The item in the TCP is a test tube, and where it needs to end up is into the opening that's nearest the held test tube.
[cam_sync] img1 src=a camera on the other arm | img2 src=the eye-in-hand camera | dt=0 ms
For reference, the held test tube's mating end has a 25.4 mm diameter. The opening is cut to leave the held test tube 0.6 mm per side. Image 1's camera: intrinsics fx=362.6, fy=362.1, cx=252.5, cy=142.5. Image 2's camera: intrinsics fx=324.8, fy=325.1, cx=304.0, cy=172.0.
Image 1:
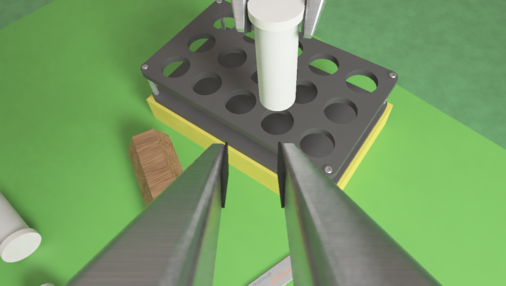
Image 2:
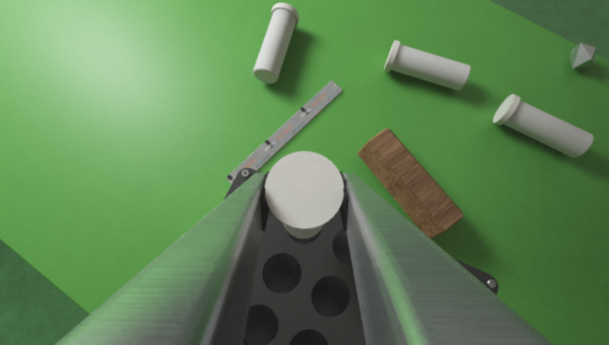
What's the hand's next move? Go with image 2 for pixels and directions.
It's lined up and straight, so push it straight in.
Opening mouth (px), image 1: (276, 121)
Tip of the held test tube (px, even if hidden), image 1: (277, 97)
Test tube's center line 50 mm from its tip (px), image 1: (276, 44)
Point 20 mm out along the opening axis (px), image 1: (276, 105)
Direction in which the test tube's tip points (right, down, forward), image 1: [0.07, 0.53, 0.85]
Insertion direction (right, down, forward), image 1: [0.06, 0.53, 0.84]
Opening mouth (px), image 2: (304, 224)
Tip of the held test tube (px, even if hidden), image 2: (303, 218)
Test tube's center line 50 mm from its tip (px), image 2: (304, 202)
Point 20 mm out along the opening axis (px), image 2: (304, 220)
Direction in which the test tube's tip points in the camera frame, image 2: [-0.01, 0.28, 0.96]
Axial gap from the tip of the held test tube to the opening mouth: 29.4 mm
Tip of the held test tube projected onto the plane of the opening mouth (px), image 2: (303, 223)
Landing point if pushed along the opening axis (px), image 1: (277, 121)
